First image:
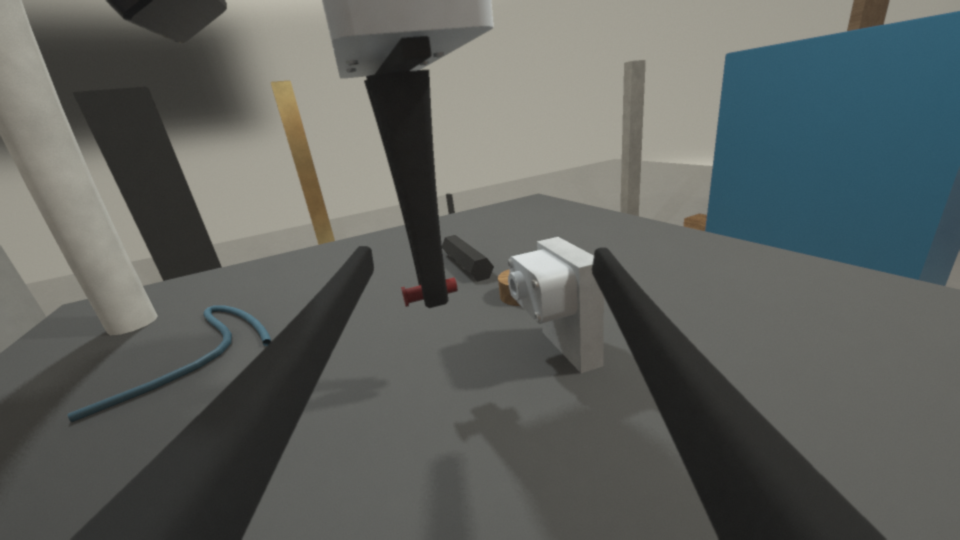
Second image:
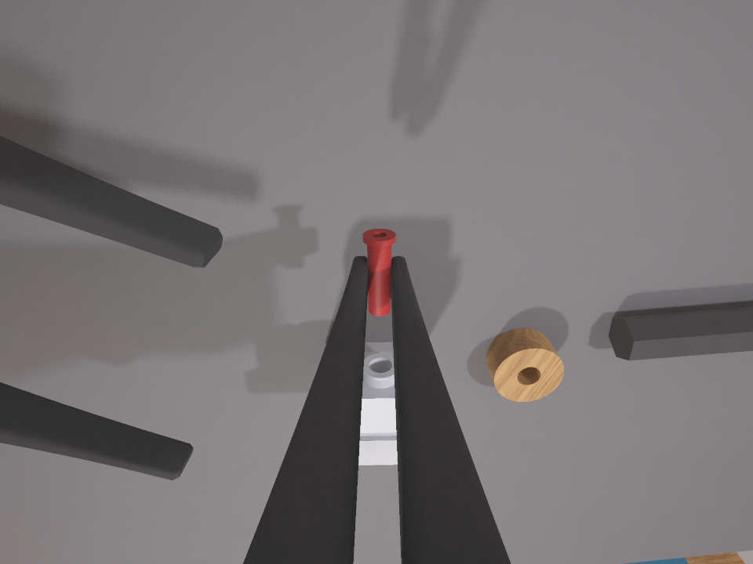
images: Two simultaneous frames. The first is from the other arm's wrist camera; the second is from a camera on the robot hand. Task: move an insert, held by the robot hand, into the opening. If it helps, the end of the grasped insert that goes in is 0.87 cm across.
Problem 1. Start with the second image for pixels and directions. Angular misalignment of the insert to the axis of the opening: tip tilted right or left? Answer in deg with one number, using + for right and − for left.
0

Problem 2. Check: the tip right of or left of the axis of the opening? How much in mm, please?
Left, 0.5 mm

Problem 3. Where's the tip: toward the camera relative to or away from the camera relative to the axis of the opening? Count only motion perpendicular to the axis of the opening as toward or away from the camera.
Toward

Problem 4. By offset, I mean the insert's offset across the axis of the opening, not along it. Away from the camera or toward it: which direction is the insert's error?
Toward the camera.
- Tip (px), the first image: (455, 284)
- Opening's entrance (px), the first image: (513, 286)
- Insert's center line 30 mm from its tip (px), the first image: (406, 296)
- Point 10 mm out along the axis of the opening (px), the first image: (498, 290)
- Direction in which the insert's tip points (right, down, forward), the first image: [0.94, -0.22, 0.25]
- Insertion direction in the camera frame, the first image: [0.94, -0.22, 0.24]
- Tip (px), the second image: (379, 310)
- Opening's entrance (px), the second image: (380, 365)
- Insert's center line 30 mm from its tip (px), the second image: (379, 238)
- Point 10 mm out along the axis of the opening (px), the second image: (380, 347)
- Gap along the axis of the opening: 36.8 mm
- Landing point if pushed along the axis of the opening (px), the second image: (379, 382)
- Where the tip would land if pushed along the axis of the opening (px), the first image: (512, 270)

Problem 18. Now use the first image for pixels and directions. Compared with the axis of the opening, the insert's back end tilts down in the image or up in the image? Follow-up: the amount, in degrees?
0°
